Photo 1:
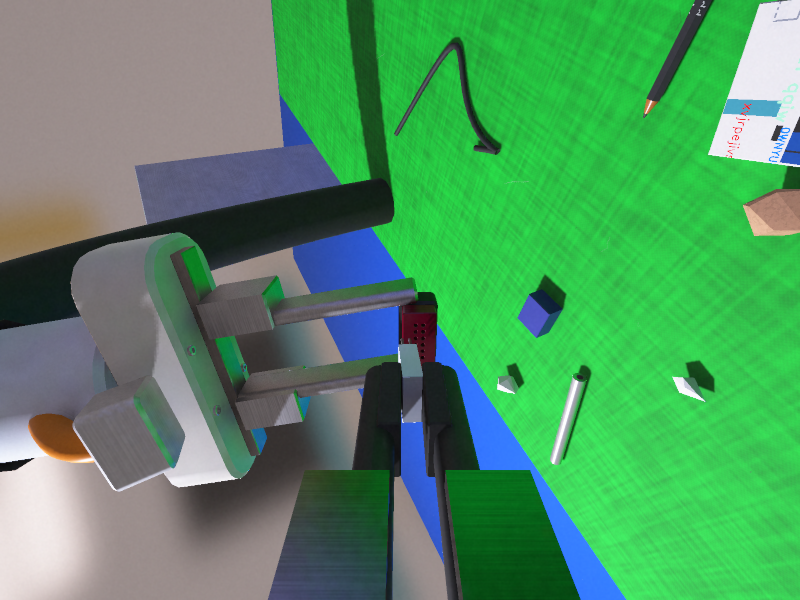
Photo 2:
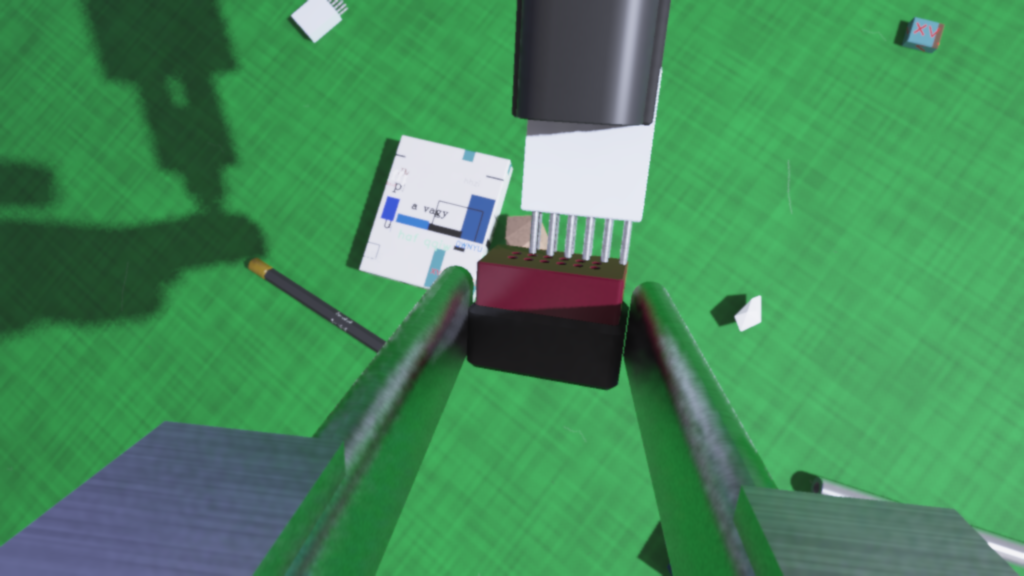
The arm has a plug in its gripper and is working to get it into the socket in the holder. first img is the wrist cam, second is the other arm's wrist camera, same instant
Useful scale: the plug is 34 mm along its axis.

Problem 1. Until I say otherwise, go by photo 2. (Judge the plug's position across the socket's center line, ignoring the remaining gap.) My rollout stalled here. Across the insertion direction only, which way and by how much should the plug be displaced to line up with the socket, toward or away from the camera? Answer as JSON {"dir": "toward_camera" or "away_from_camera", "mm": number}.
{"dir": "away_from_camera", "mm": 7.3}
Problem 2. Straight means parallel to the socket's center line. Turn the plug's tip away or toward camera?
away
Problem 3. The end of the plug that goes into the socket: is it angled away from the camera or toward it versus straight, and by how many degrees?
Toward the camera, 2.6°
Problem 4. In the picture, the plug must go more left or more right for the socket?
More left
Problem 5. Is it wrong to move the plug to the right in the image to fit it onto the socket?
Yes
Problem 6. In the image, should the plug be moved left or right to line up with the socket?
Left
